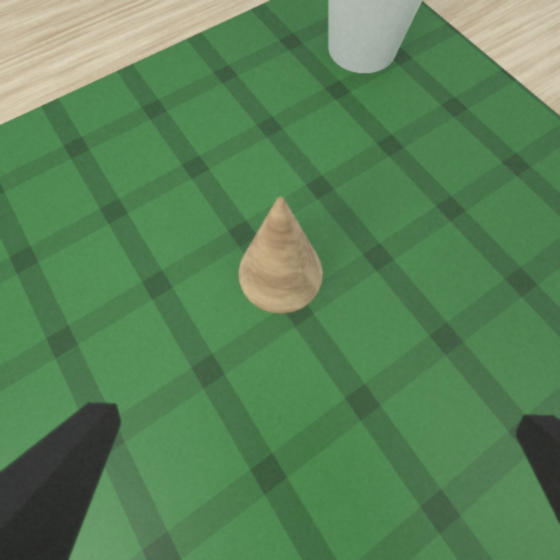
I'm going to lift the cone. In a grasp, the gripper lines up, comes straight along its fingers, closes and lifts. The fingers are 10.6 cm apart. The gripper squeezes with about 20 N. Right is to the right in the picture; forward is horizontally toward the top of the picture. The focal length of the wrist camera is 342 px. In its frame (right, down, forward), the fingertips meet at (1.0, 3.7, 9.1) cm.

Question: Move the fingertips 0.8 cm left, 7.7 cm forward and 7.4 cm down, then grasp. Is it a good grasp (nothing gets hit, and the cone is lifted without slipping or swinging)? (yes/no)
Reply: yes
